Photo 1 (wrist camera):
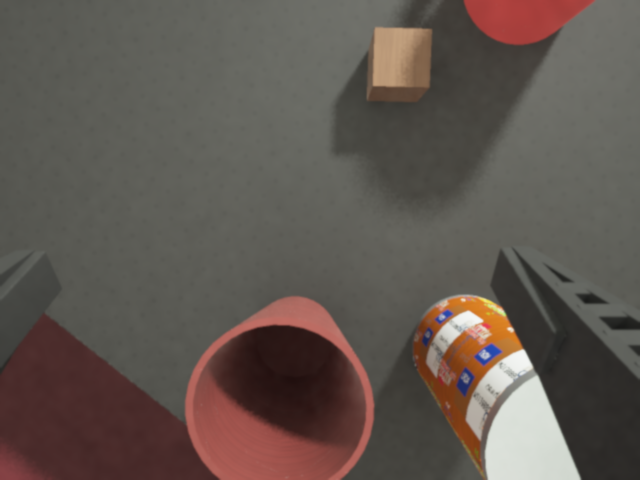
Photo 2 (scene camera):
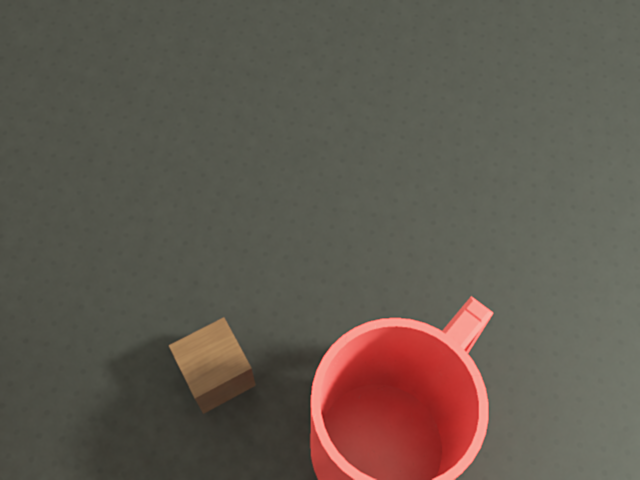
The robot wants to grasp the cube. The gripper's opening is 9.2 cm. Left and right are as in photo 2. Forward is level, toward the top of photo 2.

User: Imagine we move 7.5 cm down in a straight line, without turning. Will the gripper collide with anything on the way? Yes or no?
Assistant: No
